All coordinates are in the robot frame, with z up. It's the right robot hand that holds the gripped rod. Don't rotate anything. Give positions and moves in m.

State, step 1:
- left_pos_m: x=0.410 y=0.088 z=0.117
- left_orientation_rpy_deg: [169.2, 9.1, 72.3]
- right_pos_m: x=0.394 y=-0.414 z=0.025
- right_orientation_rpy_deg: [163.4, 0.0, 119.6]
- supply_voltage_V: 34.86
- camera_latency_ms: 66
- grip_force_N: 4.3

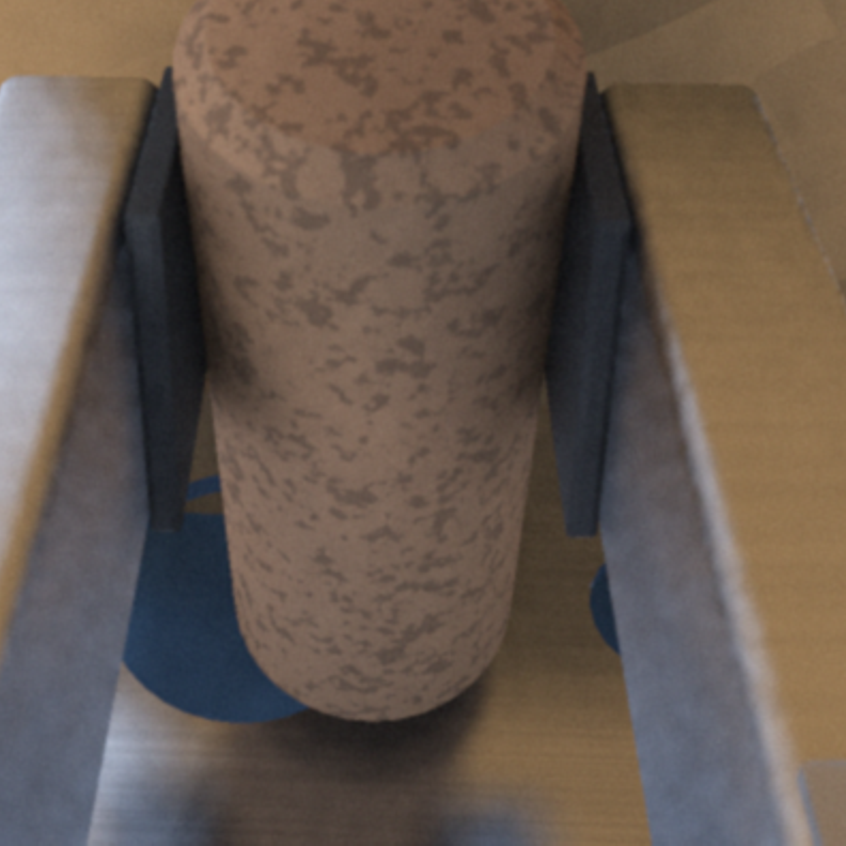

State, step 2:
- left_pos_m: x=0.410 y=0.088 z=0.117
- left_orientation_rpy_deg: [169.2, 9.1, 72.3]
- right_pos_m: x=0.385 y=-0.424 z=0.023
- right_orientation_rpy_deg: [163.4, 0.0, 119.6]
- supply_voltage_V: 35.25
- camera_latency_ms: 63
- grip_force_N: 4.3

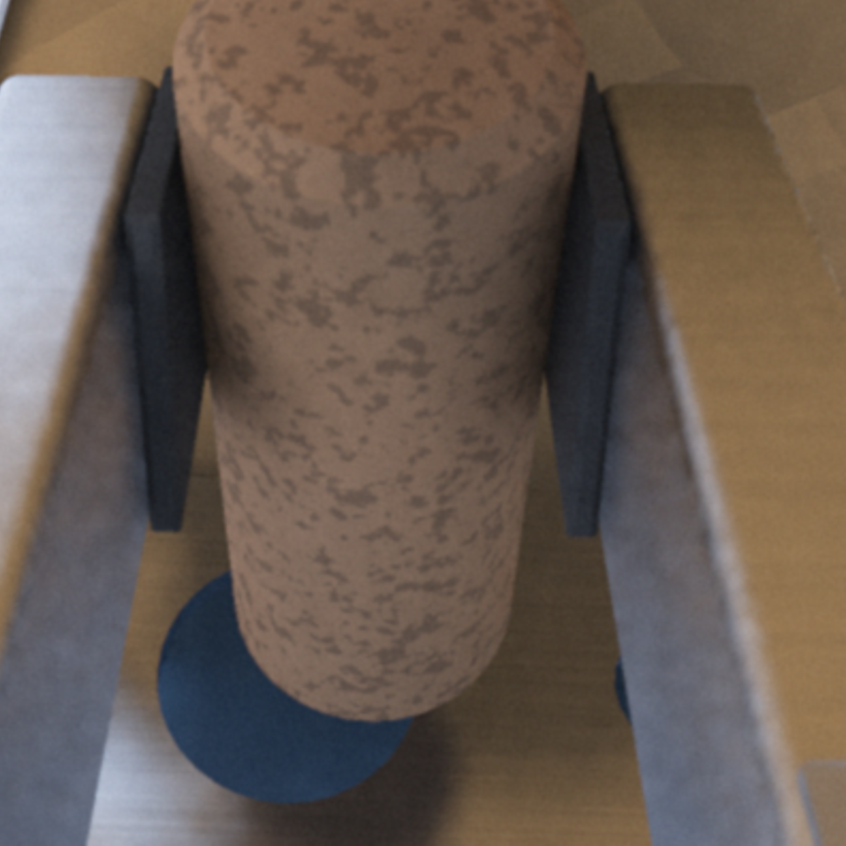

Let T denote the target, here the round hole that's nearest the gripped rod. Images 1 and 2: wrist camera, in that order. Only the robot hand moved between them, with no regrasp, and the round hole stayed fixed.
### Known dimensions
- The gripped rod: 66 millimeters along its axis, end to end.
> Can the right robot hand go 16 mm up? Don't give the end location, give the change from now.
x=0.000 y=0.000 z=0.016

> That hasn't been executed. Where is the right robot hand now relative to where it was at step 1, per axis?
x=-0.009 y=-0.010 z=-0.002
